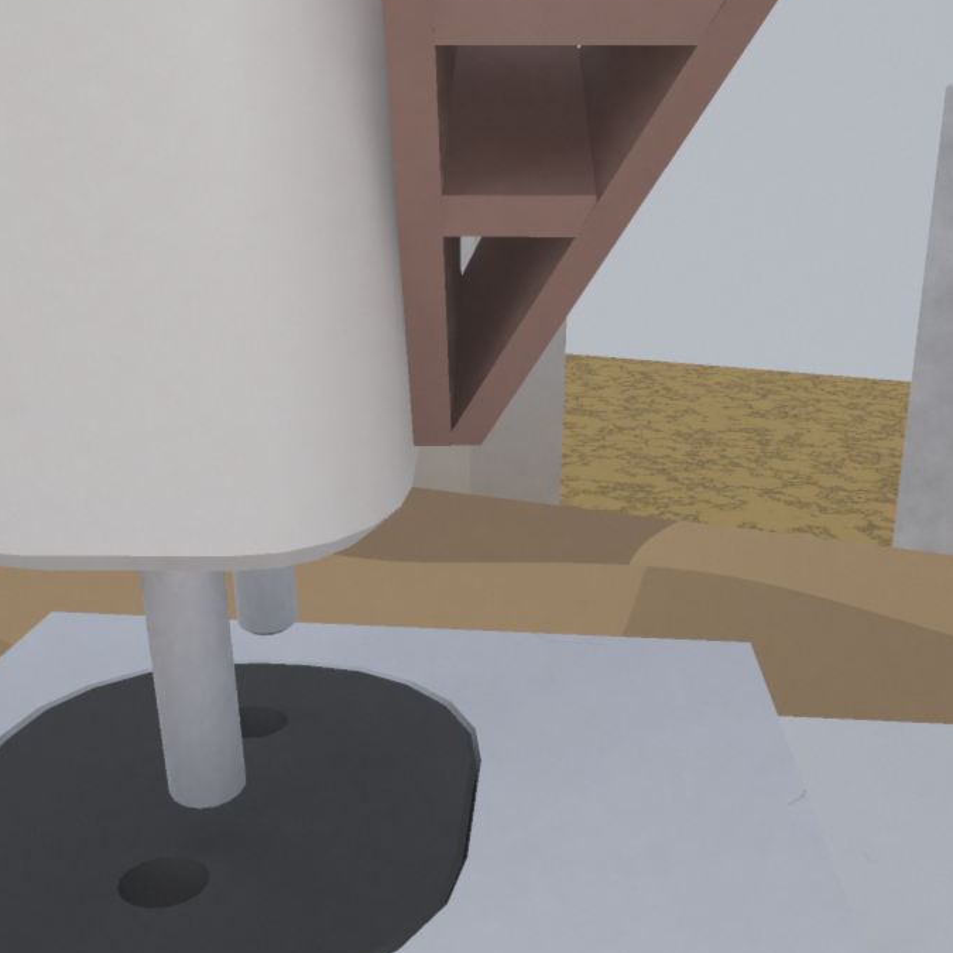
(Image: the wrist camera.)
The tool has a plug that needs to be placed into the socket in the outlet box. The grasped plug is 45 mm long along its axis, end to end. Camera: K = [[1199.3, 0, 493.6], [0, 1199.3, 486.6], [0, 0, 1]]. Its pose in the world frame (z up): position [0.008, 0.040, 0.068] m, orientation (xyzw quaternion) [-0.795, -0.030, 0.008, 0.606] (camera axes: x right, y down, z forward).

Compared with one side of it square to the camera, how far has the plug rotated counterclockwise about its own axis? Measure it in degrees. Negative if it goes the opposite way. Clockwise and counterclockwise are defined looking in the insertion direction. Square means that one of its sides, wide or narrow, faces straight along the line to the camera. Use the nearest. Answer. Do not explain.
-15

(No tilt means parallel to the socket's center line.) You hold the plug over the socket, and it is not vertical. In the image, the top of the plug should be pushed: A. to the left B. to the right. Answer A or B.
B

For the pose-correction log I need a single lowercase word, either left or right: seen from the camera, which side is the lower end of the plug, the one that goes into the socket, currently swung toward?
right

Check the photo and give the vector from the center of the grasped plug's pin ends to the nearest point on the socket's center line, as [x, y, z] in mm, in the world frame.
[-0.3, -6.1, 0.0]

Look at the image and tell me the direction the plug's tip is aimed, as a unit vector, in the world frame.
[0.01, 0.15, -0.99]

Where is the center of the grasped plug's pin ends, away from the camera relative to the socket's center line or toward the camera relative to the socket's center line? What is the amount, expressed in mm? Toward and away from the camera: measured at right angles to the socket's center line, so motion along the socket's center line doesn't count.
6 mm away

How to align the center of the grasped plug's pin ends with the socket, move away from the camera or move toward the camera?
toward

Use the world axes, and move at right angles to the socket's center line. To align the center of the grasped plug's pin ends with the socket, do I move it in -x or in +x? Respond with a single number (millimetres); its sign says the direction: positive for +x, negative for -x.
0

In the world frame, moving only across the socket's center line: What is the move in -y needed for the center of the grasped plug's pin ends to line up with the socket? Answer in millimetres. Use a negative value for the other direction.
+6

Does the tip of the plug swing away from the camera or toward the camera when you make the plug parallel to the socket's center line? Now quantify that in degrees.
8° toward

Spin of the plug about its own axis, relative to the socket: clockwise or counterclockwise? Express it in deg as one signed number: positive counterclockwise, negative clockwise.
+3

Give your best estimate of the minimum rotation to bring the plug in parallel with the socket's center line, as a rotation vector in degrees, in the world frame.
[-9, 1, 0]

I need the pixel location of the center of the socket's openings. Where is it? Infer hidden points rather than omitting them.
(213, 791)

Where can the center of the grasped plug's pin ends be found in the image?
(241, 697)

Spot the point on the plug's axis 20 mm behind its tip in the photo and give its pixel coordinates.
(212, 412)

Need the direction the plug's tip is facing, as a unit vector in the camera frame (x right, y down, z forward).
[0.00, 0.91, 0.41]

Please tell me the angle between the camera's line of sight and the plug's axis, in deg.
57

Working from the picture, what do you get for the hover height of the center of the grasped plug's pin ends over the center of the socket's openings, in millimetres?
3

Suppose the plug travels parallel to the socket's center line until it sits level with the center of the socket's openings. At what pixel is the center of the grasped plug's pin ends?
(243, 745)

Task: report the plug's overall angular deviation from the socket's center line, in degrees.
9
